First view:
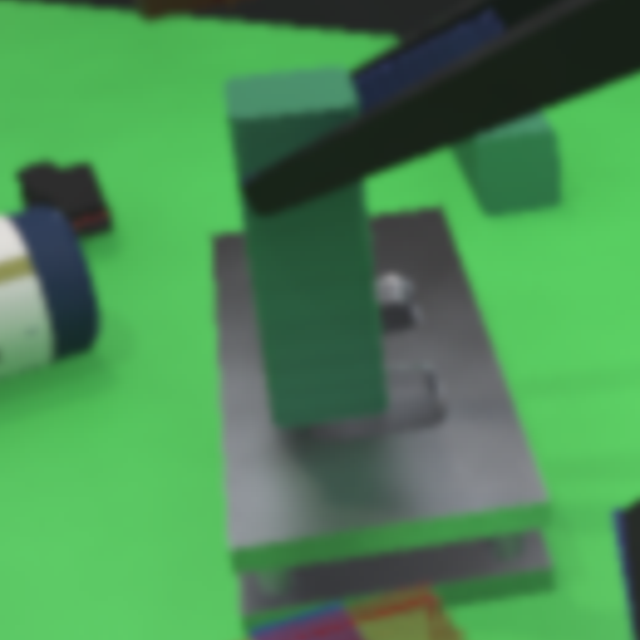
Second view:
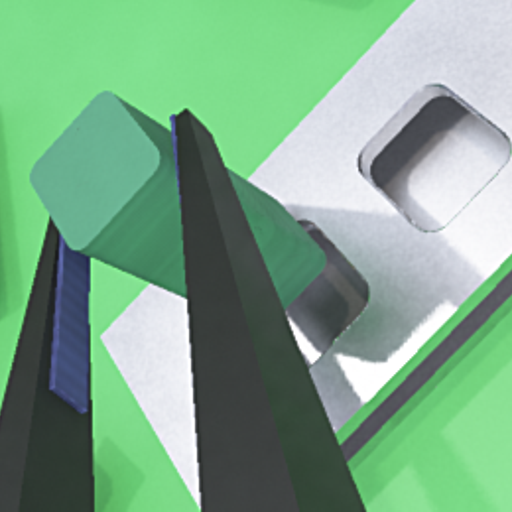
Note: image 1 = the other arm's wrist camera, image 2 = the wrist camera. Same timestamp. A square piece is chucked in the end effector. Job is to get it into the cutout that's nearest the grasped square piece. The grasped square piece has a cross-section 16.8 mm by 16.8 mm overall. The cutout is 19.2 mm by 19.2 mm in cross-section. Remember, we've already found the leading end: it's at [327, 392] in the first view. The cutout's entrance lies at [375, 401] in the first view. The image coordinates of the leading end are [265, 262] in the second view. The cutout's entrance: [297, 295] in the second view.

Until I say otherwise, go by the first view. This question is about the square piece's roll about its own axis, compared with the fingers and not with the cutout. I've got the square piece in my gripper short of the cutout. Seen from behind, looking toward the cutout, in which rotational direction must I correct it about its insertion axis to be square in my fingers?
Clockwise

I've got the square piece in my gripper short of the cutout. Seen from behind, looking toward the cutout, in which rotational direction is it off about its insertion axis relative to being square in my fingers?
Counter-clockwise

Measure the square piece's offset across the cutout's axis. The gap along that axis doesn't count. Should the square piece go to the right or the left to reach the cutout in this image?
The right

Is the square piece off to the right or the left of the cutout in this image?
The left

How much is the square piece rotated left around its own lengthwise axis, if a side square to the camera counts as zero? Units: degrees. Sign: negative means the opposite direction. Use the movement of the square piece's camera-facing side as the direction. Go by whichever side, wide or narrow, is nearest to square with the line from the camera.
-1

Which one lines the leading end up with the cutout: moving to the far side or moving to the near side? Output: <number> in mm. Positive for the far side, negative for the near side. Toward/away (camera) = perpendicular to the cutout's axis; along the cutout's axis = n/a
0.3

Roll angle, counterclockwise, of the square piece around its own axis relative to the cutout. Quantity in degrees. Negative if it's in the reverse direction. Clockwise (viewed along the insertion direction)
0

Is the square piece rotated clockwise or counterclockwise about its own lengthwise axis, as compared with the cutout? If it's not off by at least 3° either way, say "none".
none

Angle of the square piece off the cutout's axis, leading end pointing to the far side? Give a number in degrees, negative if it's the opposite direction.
0
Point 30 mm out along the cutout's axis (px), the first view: [353, 214]
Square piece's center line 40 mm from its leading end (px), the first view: [294, 135]
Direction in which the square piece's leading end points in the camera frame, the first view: [0.05, 0.87, 0.50]
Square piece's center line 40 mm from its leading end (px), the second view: [119, 182]
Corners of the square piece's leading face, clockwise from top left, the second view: [271, 192], [331, 260], [259, 336], [204, 263]
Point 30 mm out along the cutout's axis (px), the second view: [196, 241]
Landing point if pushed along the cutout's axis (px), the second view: [272, 266]
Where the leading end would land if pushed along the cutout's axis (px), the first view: [329, 407]
